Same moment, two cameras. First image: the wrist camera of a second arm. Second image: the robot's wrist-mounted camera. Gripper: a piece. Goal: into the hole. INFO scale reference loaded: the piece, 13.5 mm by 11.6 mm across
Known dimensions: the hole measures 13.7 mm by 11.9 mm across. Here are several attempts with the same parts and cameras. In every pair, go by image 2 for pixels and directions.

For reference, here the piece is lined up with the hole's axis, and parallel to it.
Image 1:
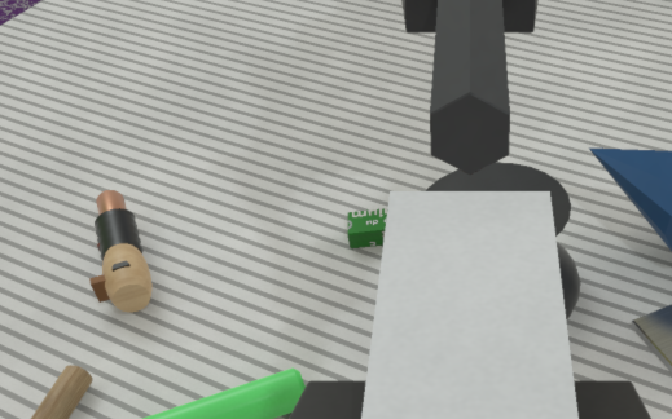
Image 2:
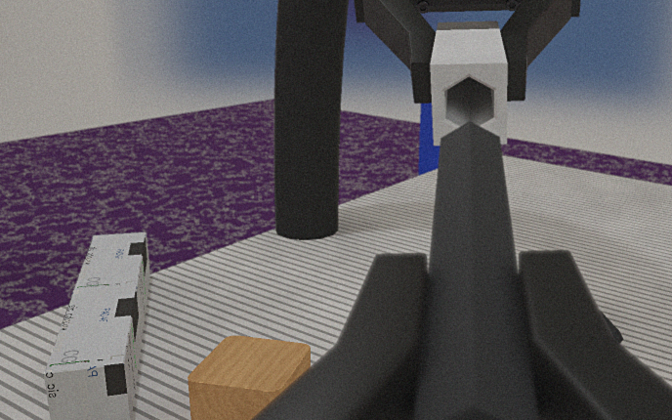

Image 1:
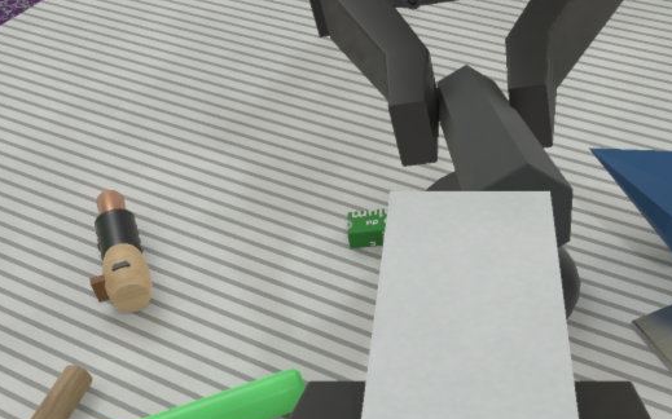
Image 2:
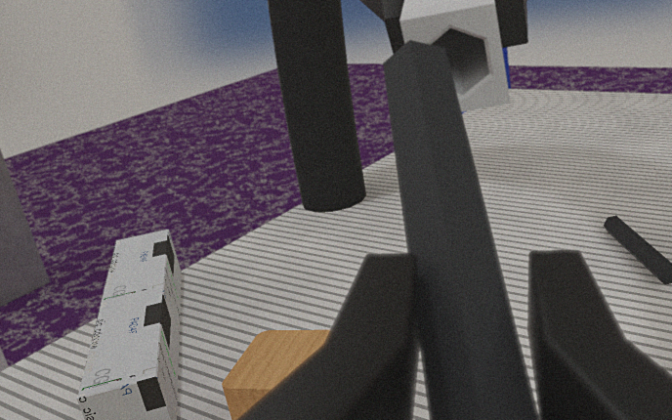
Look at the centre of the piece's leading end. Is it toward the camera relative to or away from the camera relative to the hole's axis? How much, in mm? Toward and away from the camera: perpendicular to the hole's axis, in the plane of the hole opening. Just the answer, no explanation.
1 mm toward

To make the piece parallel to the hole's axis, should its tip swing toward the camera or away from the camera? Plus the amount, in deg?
14° away
